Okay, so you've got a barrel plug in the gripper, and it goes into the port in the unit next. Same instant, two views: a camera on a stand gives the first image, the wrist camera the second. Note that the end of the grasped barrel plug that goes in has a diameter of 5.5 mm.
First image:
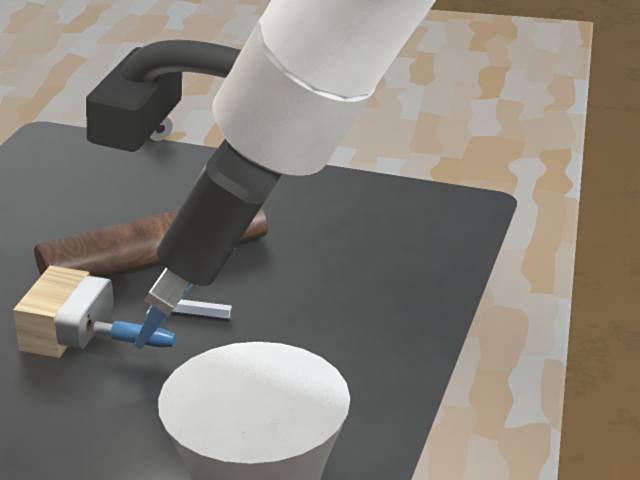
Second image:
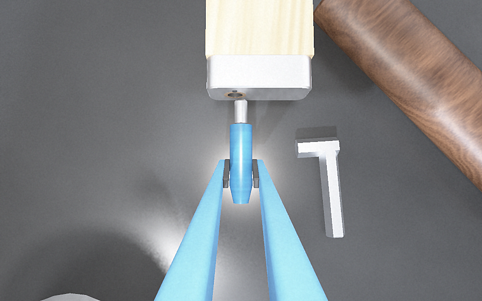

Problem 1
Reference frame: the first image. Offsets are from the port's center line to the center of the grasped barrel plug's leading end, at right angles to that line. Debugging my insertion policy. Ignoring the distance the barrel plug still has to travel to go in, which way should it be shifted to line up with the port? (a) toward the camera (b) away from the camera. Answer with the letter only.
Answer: a
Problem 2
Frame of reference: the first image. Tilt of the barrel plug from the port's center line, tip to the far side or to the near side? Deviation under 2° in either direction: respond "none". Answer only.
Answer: none
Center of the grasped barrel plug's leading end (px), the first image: (94, 326)
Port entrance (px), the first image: (89, 325)
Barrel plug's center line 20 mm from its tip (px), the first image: (131, 332)
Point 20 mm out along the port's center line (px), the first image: (125, 331)
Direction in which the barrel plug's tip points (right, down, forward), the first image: [-0.96, -0.15, 0.24]
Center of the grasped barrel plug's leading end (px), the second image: (240, 100)
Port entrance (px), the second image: (235, 95)
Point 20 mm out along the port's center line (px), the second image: (234, 142)
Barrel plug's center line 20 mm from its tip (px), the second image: (240, 146)
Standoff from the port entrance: 2 mm
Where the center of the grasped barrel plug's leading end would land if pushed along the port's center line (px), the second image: (240, 96)
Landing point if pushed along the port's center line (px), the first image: (91, 326)
